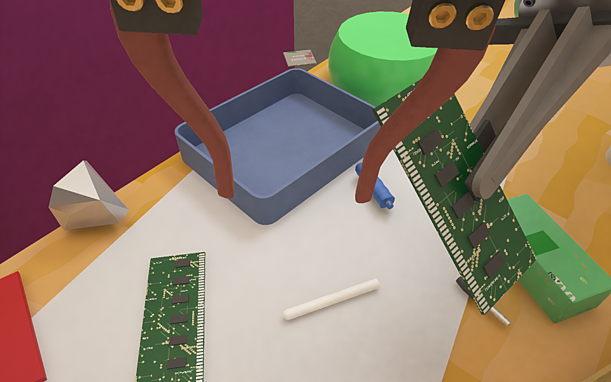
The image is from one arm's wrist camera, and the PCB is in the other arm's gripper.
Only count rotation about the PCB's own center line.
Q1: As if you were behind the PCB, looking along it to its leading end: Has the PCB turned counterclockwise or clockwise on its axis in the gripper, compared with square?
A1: Clockwise
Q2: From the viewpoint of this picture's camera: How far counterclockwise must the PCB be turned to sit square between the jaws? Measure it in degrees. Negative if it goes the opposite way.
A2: -22
